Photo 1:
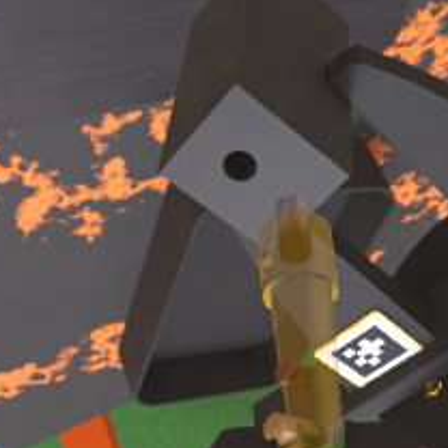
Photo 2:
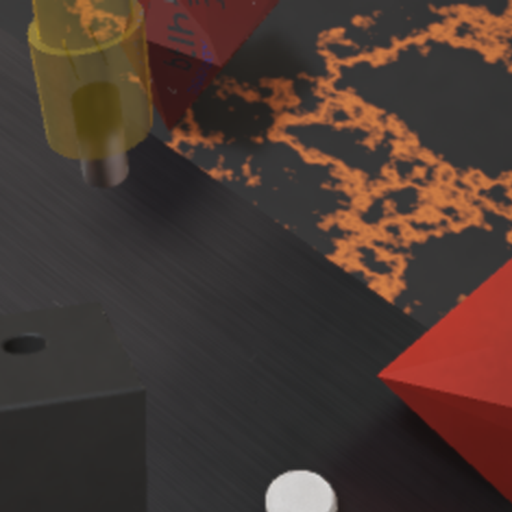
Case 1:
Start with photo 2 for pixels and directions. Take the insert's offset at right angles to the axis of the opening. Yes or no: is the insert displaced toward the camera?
Yes
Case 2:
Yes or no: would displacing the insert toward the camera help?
No
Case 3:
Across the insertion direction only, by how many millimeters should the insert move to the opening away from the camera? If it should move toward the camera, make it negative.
+1.8 mm
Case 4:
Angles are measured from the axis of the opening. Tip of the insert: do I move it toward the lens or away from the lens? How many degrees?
Toward the lens, 18°
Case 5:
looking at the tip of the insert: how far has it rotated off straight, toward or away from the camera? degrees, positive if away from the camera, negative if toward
+18°
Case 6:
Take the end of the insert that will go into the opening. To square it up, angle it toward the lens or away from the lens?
Toward the lens
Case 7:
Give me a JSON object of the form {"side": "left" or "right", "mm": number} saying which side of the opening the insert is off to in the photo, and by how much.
{"side": "right", "mm": 9.1}
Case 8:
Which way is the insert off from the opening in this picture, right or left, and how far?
Right, 9.1 mm
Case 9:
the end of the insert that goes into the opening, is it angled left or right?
right
